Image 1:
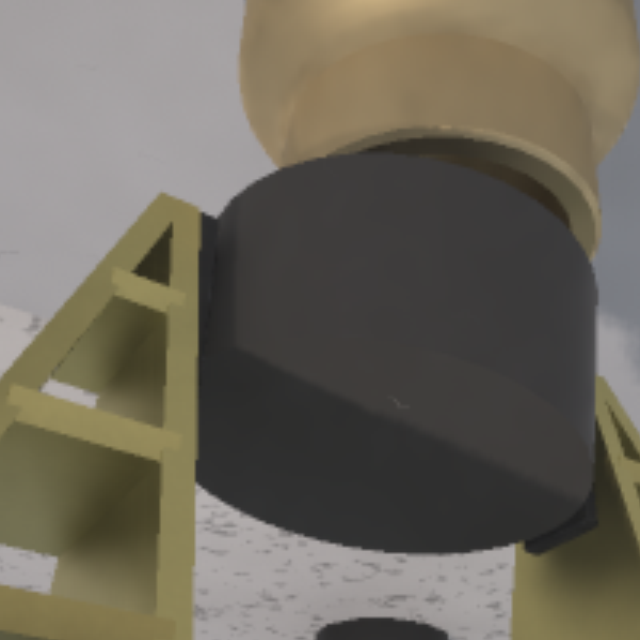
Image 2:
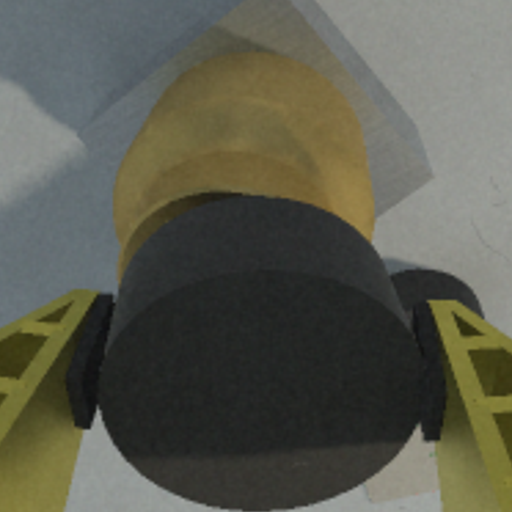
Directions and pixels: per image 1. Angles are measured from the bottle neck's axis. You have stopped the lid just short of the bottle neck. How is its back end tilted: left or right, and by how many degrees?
Left, 6°
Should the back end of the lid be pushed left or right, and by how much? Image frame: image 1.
Right, 6°
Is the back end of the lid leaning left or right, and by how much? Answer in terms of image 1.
Left, 6°
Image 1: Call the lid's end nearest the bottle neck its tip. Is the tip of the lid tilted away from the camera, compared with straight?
Yes
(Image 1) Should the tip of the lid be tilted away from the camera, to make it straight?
No
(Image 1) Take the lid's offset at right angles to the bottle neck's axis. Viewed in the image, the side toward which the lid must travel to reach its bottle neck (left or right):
Right
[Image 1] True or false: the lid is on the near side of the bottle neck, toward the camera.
True
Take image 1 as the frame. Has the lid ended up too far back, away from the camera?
No
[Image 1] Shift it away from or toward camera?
Away
